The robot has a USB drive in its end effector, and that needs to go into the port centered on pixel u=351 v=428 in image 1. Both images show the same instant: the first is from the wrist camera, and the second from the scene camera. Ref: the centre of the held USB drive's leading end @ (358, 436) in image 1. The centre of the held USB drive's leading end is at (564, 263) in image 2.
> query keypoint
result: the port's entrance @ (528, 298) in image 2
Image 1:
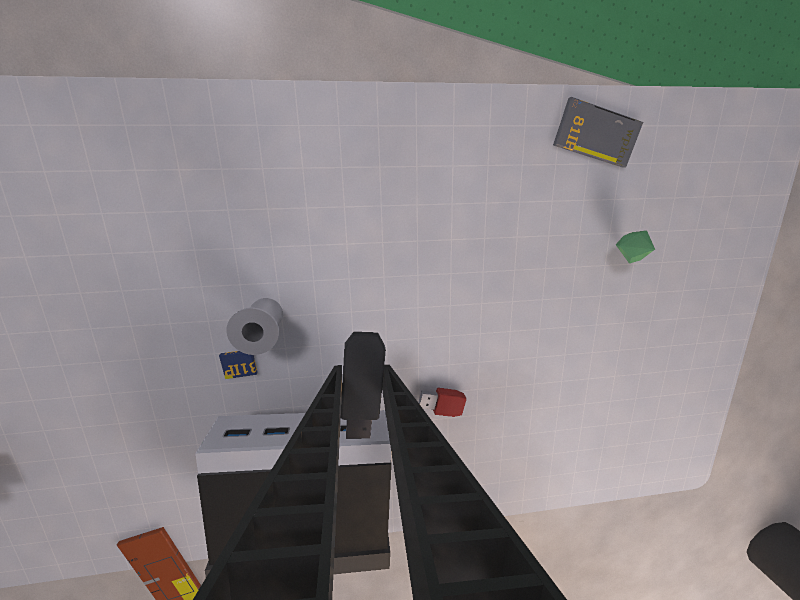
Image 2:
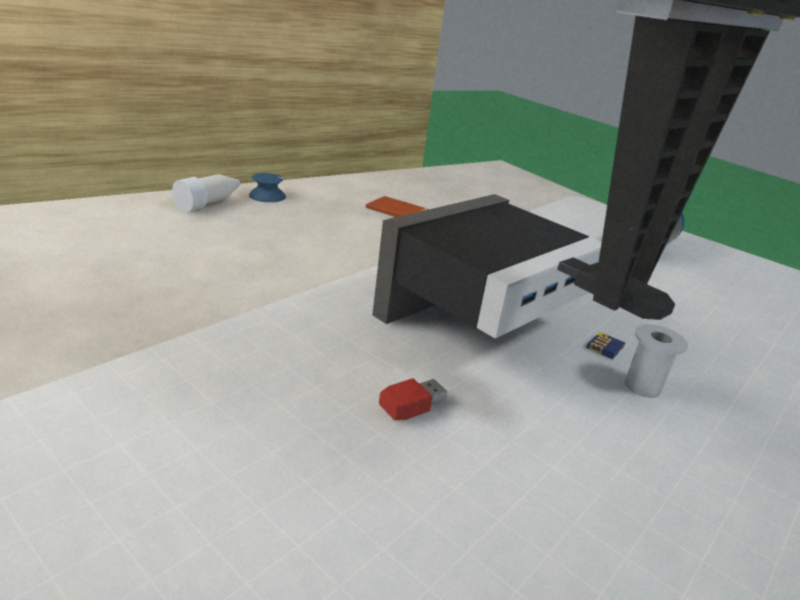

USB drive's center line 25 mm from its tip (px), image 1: (361, 390)
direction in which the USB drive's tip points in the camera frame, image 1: [-0.10, 0.96, 0.27]
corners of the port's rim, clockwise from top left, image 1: (340, 425), (362, 424), (362, 430), (340, 431)
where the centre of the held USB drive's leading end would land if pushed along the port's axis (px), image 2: (537, 251)
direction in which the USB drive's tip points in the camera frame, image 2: [-0.65, -0.43, 0.63]
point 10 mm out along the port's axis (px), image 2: (544, 306)

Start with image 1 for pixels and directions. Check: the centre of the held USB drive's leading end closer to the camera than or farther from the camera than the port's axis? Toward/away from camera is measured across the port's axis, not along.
closer

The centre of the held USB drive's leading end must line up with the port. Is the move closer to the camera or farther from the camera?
farther
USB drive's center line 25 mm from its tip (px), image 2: (609, 284)
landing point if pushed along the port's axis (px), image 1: (357, 463)

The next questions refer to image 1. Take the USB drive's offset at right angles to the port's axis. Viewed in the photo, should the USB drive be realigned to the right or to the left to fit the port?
Left
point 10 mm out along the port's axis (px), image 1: (351, 413)

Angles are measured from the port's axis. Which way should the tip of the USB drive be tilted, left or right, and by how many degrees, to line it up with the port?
Right, 3 degrees

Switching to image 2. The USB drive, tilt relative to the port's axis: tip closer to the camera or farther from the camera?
farther

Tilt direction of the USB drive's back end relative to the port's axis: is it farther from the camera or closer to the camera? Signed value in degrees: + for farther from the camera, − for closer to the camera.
-3
